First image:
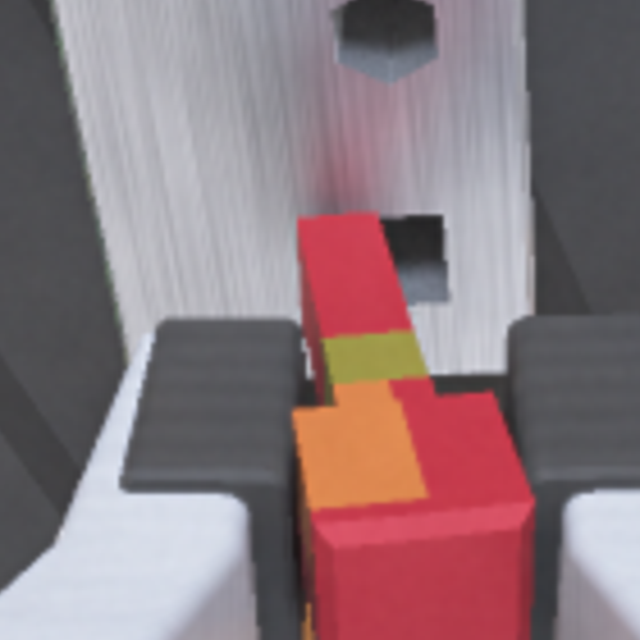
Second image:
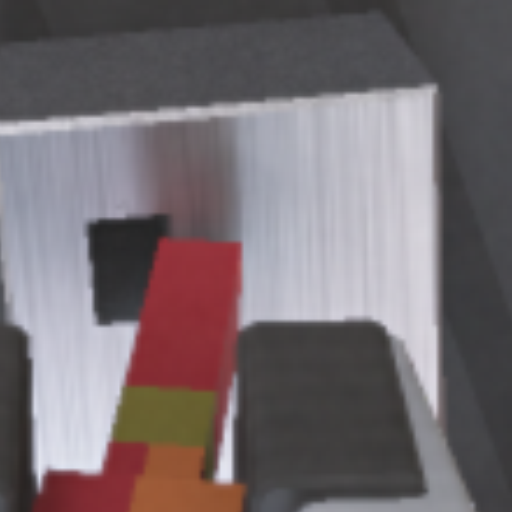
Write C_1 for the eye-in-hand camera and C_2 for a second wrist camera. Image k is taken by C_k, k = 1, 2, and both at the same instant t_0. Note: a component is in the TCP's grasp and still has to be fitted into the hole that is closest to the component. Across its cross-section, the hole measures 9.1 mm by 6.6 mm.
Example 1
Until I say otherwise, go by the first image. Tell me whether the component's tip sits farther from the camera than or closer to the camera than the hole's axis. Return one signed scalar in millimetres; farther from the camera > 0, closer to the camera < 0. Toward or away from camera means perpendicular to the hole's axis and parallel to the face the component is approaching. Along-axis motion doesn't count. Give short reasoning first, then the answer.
The first image: tip at [337, 262], hole at [406, 261]
The second image: tip at [201, 285], hole at [131, 270]
Let g be the gap along the axis, d the offset away from the first image's camera, and s the offset to the right in the first image
s ≈ -5.5 mm
In the first image it looks 0.4 mm out along the axis: 0.61 g + 0.8 d + 0.03 s = 0.4
In the second image it looks 1.8 mm out along the axis: 0.38 g - 0.91 d - 0.16 s = 1.8
Solving: g = 1.5 mm, d = -0.4 mm
Answer: -0.4

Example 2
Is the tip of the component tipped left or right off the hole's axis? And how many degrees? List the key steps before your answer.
Tip at [337, 262]
30 mm back along its center line: [391, 470]
If it were straight, that would be at [306, 534]
The difference has a component of 78.9 px right
At about 15.43 px/mm, that's 78.9 / 15.43 = 5.1 mm
Its back end leans asin(5.1 / 30) = 10° that way, so its tip points left
Answer: 10° left

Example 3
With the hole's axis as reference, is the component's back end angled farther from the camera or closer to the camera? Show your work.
Tip at [337, 262]
30 mm back along its center line: [391, 470]
If it were straight, that would be at [306, 534]
The difference has a component of 60.8 px closer to the camera
At about 10.63 px/mm, that's 60.8 / 10.63 = 5.7 mm
Its back end leans asin(5.7 / 30) = 11° that way, so its tip points farther from the camera
Answer: closer

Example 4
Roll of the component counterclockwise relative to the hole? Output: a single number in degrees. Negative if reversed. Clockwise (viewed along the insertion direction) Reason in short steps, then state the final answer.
Across its tip, its midline runs from [303, 264] to [371, 259]
Matched to the hole, that would run from [303, 266] to [371, 257]
So it's rolled about 4° clockwise
Answer: -4
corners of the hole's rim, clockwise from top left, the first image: [360, 217], [443, 214], [450, 303], [370, 306]
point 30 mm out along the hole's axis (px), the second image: [150, 449]
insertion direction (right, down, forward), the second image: [-0.02, -0.24, 0.97]
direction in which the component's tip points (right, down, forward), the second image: [0.16, -0.40, 0.90]
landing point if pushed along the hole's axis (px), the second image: [200, 278]
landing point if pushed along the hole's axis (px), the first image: [338, 252]
